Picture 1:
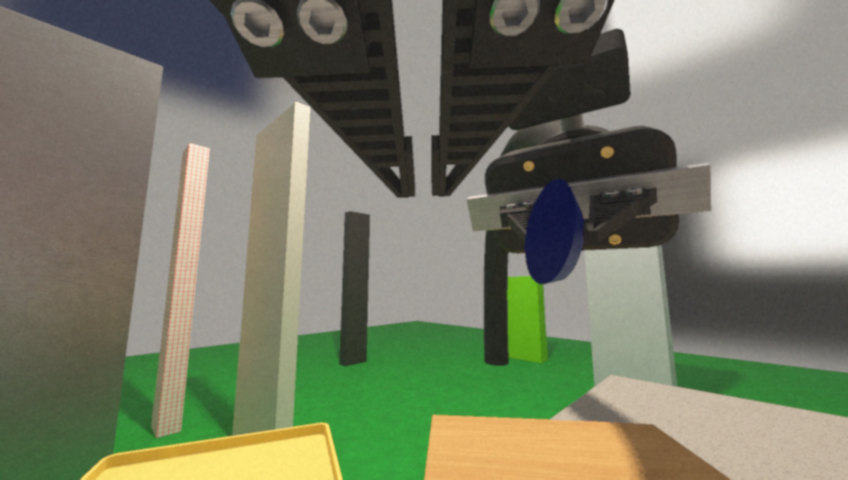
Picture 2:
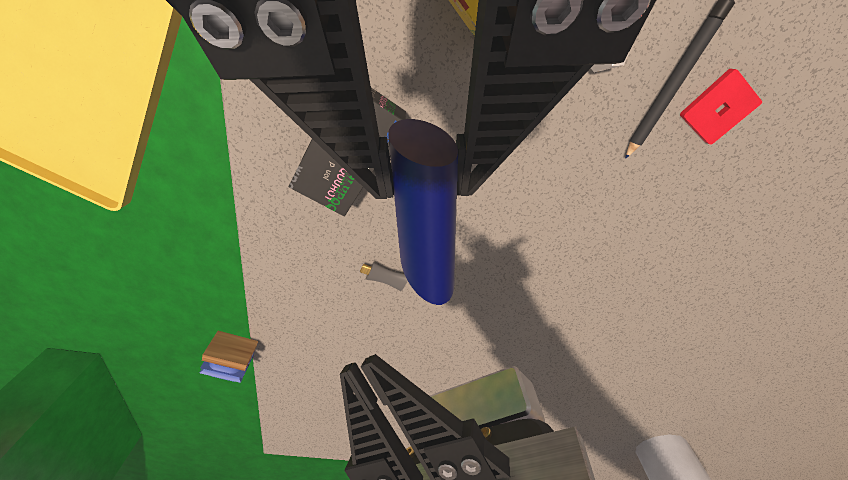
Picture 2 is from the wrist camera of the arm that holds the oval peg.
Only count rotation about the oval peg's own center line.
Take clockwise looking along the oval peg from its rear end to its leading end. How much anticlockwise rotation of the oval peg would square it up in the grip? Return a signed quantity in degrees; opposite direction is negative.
-14
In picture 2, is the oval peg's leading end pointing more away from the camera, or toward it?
away
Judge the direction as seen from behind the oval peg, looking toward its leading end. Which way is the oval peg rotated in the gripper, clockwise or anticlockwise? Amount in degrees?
14° anticlockwise
